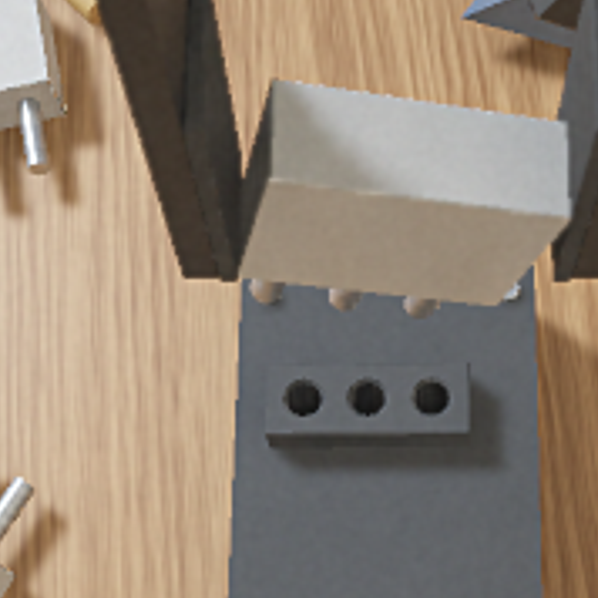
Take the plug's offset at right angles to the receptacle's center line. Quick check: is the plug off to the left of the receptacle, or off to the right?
It's off to the left.
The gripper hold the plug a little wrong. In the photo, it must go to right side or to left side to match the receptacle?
Right side
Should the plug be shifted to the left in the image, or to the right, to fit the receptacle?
It should be shifted to the right.
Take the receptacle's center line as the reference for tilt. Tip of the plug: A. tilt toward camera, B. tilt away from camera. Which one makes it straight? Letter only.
A
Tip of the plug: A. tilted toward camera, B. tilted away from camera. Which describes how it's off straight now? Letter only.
B
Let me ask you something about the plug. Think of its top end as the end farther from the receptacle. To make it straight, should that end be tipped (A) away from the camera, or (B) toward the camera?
A
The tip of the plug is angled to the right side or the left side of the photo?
It is angled to the left side.
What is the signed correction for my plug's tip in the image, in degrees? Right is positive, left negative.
17°
